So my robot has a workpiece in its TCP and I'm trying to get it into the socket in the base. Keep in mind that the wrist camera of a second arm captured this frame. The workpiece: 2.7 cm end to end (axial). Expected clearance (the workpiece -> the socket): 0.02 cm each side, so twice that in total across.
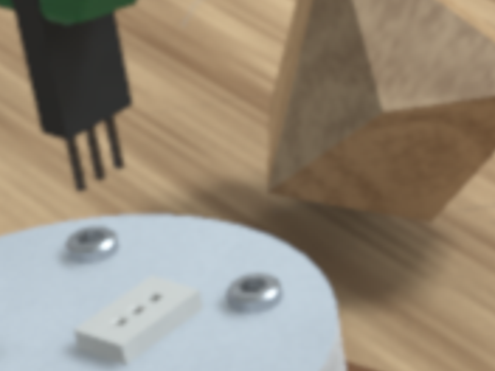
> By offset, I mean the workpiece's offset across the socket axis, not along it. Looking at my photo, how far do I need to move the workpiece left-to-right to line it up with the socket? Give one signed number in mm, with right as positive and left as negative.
+0.7 mm
